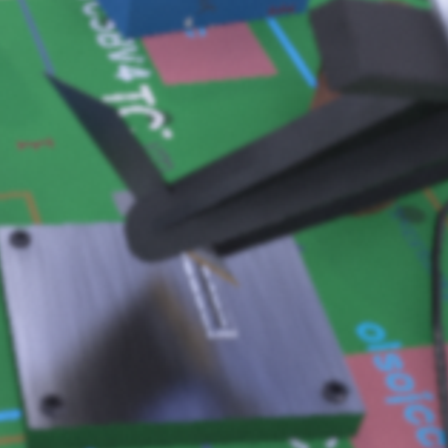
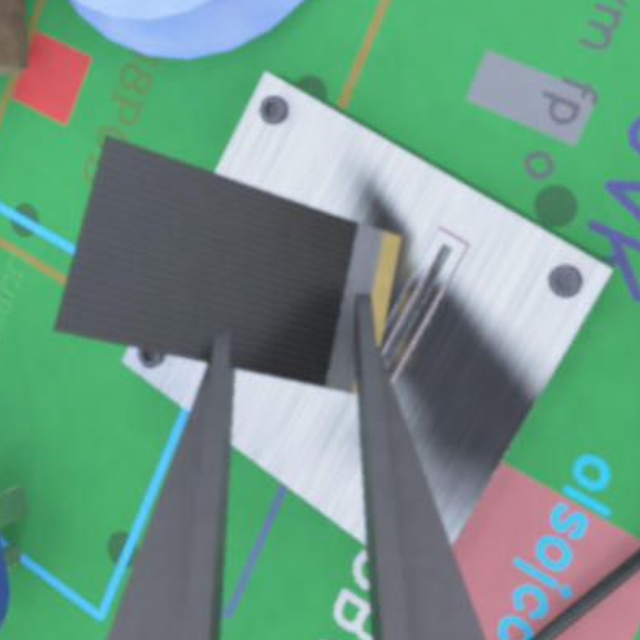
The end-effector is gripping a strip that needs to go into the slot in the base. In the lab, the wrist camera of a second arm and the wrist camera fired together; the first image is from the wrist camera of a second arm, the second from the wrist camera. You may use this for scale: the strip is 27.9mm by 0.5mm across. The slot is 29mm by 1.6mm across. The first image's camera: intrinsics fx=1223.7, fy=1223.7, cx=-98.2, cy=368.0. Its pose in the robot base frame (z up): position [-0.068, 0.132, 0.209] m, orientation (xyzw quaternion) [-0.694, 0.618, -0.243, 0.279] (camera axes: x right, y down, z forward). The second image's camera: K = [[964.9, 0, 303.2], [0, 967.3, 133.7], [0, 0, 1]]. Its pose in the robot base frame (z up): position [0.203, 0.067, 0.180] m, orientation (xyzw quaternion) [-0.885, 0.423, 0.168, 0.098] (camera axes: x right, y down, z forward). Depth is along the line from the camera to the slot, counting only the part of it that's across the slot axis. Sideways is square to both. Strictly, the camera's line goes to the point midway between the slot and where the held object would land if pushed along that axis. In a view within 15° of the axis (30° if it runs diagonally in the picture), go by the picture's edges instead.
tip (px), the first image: [200, 263]
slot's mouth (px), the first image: [206, 283]
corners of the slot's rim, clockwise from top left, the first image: [189, 243], [195, 243], [224, 326], [217, 327]
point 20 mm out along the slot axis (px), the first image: [221, 217]
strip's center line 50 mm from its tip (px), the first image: [97, 117]
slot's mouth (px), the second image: [408, 317]
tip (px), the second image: [384, 315]
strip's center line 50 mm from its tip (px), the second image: [134, 245]
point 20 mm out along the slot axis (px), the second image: [373, 335]
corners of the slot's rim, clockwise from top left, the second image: [443, 244], [451, 249], [374, 388], [367, 383]
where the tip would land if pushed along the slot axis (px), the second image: [396, 310]
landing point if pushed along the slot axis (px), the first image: [196, 284]
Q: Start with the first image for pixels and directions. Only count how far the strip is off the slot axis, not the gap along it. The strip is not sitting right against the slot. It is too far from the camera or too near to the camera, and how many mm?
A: Too near to the camera, by 1 mm.
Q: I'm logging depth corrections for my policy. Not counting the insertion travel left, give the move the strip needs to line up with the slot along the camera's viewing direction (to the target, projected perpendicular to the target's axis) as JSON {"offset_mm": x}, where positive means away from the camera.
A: {"offset_mm": 1}
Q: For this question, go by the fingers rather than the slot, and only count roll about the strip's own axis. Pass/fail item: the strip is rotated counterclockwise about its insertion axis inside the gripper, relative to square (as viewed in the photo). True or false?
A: False
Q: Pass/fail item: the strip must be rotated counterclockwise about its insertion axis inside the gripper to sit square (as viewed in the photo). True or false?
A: True
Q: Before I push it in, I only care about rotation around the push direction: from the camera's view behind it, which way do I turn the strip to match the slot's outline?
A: Clockwise
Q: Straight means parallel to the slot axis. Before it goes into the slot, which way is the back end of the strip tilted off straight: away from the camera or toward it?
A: The back end is tilted 13° toward the camera.
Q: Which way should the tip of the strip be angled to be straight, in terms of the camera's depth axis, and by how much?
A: Toward the camera, 13°
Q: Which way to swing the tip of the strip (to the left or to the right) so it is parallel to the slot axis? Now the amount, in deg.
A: left, 32 deg
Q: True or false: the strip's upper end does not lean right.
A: true
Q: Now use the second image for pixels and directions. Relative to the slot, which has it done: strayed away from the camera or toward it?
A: away
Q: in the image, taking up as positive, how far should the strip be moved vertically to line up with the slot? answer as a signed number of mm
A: -2 mm
